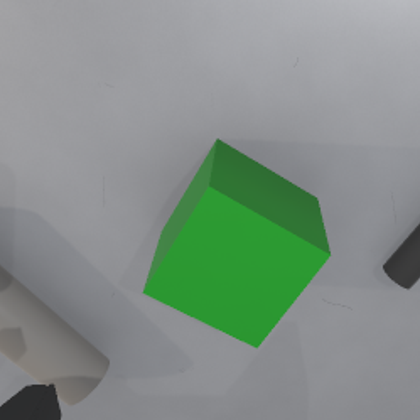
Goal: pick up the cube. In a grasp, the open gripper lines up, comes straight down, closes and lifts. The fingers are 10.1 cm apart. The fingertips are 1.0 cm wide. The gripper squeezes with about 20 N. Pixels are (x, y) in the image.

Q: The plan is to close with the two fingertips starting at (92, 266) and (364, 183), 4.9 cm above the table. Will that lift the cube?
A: No
